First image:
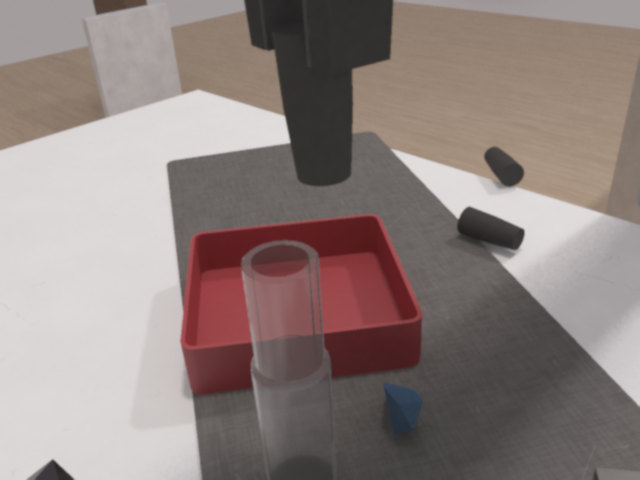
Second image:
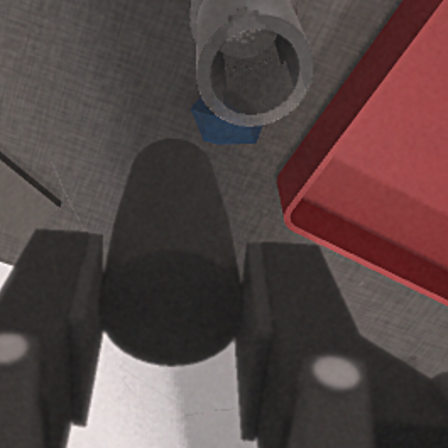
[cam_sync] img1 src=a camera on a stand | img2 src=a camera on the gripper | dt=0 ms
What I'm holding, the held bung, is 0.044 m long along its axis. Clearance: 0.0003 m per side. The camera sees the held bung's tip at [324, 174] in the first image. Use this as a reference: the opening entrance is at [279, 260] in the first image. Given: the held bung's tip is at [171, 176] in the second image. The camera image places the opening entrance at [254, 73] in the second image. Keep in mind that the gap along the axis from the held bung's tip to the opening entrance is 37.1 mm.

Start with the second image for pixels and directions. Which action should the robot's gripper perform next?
Shift the held bung 19.1 mm right and 6.7 mm closer to the camera. Then slide it straight in.
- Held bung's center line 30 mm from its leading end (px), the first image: [315, 77]
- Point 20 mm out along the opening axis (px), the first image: [274, 210]
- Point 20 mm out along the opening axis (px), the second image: [260, 105]
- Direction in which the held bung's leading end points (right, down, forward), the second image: [0.08, -0.53, 0.84]
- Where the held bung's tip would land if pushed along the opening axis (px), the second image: [176, 107]
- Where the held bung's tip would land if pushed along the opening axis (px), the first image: [329, 274]
